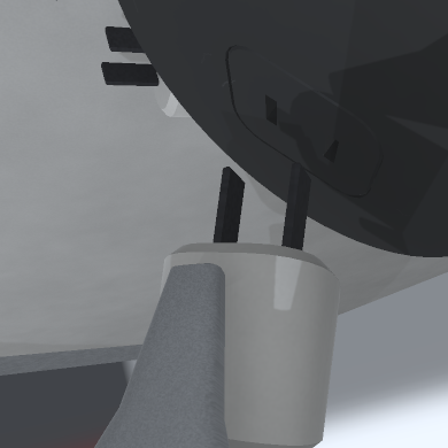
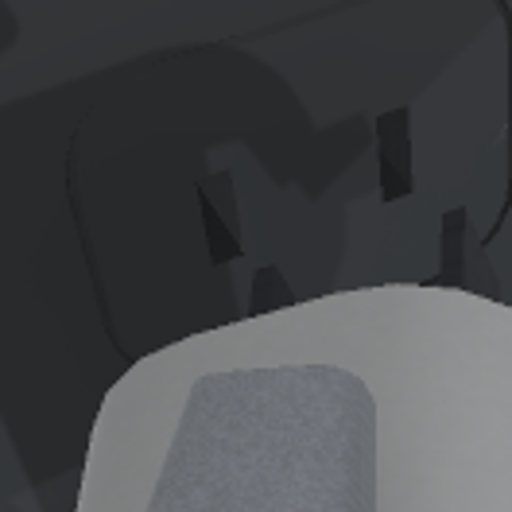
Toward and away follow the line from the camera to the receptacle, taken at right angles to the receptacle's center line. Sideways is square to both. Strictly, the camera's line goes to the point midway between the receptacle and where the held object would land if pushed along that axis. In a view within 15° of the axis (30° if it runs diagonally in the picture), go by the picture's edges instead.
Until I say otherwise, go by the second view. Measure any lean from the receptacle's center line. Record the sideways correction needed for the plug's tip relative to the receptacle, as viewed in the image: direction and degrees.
Left, 25°

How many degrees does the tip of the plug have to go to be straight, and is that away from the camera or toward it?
15°, toward the camera

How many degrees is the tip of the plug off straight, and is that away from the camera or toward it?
15°, away from the camera

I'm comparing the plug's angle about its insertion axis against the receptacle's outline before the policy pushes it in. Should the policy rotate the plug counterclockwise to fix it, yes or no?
No.

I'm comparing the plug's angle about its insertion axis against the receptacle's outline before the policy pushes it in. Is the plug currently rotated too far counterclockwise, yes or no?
Yes.

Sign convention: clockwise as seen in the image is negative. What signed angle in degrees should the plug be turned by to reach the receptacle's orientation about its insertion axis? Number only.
-19
